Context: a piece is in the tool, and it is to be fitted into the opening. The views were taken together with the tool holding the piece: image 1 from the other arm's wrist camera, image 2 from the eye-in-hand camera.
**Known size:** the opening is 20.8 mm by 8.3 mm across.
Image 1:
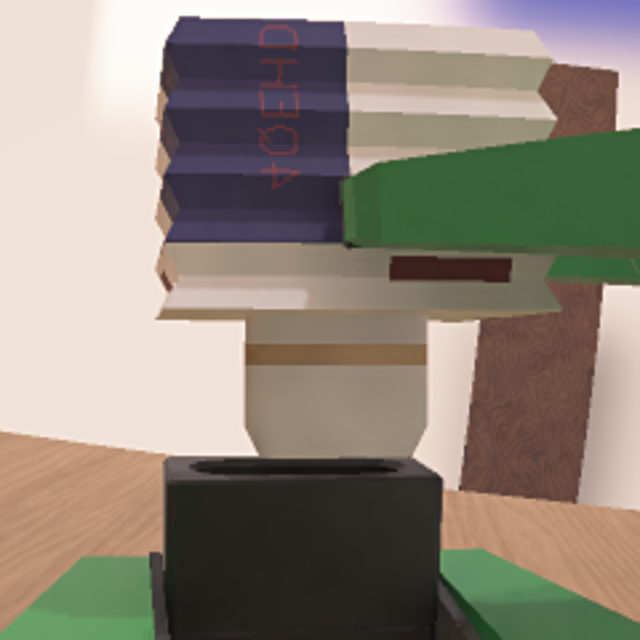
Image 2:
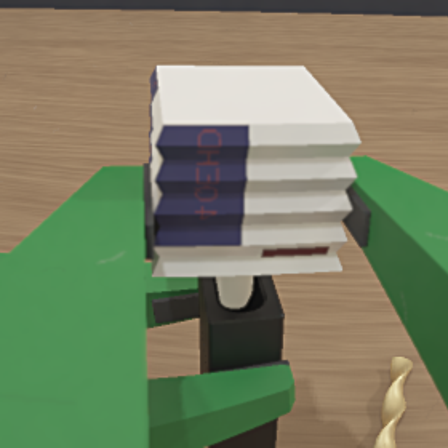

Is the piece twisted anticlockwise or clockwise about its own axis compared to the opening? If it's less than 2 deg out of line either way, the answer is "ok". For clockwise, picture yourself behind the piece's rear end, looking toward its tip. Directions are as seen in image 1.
ok
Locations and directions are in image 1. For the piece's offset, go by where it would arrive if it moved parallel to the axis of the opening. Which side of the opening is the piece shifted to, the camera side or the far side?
The camera side, 1.3 mm.
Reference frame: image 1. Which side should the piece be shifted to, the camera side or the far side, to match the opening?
The far side, 1.3 mm.
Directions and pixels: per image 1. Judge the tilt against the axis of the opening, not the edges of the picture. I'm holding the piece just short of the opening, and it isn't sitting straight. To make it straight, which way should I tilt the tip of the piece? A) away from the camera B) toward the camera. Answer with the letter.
A
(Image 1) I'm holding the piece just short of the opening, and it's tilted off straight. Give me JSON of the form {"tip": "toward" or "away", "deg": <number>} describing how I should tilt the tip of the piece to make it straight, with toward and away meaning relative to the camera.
{"tip": "away", "deg": 4}
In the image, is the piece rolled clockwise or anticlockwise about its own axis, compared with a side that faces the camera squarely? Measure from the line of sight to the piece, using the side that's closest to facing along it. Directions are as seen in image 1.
Anticlockwise
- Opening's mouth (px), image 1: (298, 466)
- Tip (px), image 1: (336, 455)
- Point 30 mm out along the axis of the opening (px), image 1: (300, 163)
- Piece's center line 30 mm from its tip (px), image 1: (335, 152)
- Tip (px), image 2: (230, 285)
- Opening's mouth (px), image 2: (237, 280)
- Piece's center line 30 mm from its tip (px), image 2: (240, 141)
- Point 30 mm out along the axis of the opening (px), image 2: (236, 140)
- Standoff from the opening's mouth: 1.3 mm
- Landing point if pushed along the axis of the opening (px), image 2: (230, 290)
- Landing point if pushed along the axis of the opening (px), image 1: (335, 469)
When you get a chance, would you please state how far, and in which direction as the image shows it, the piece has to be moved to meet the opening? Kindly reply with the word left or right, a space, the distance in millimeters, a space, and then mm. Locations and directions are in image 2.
right 1.4 mm
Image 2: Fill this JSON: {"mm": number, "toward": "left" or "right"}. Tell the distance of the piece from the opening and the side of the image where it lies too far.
{"mm": 1.4, "toward": "left"}
